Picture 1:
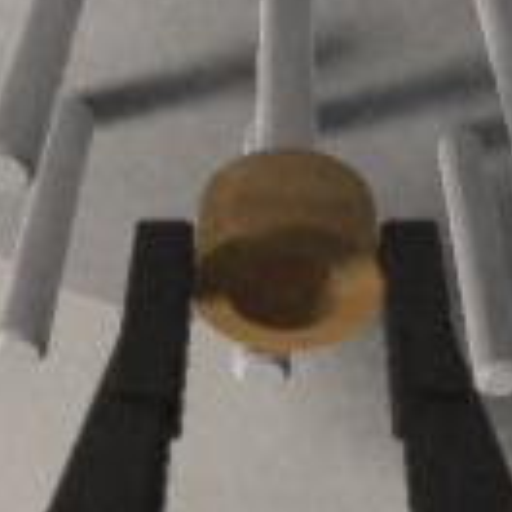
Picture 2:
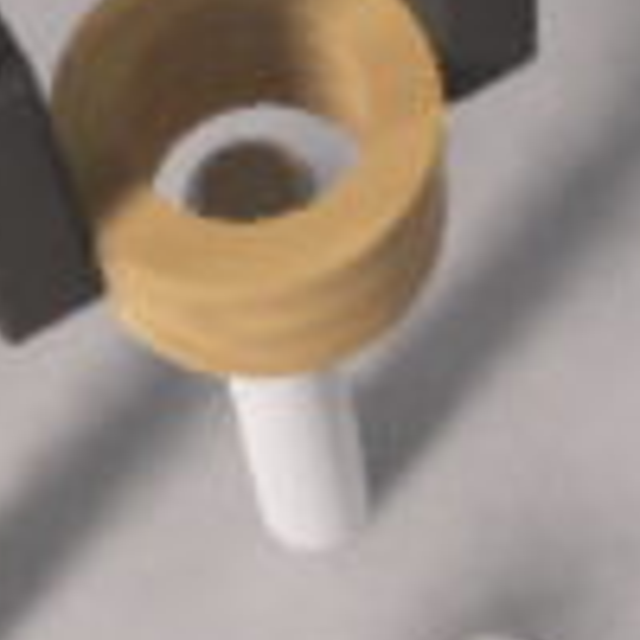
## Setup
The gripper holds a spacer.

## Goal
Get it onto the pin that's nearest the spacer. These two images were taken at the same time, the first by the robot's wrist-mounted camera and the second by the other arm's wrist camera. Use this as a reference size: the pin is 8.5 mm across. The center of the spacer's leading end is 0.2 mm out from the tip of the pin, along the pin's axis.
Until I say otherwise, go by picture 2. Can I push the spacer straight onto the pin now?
Yes. It's lined up and straight, so slide it straight on.
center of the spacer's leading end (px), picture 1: [286, 212]
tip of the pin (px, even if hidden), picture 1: [286, 200]
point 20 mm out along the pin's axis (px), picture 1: [286, 316]
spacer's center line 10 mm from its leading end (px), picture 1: [286, 267]
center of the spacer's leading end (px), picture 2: [264, 211]
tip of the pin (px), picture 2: [249, 189]
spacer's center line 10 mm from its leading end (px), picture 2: [250, 140]
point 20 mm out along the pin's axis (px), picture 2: [217, 36]
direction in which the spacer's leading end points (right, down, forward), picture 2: [-0.01, 0.36, 0.93]
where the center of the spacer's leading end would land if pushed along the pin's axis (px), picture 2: [265, 212]
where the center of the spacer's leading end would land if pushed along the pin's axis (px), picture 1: [286, 211]
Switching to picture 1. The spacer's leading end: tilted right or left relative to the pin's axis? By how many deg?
0°
